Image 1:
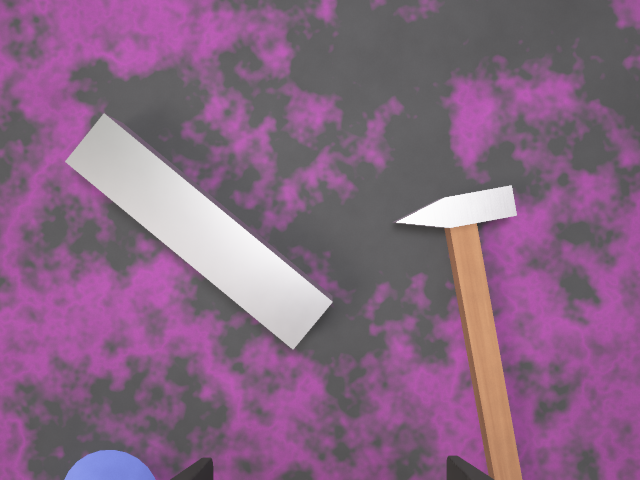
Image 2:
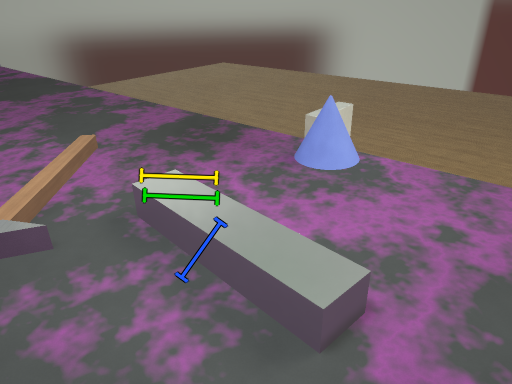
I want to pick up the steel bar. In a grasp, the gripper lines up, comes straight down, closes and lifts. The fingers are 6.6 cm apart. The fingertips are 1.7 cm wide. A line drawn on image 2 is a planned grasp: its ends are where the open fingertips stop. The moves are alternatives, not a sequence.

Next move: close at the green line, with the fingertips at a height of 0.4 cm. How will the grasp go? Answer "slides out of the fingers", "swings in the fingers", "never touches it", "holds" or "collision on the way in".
slides out of the fingers

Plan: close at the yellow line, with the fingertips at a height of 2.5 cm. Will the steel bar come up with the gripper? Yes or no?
No

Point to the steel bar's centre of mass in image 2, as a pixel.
(228, 237)
